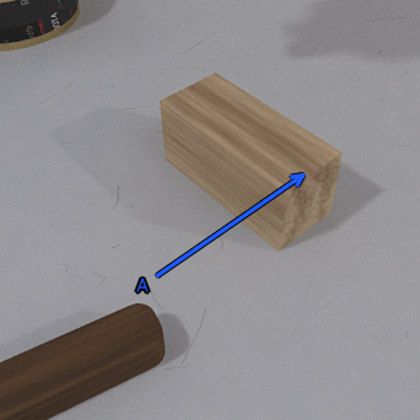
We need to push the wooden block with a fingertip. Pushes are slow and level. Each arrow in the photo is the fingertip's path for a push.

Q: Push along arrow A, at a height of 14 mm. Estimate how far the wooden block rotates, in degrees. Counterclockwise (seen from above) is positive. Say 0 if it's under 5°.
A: 47
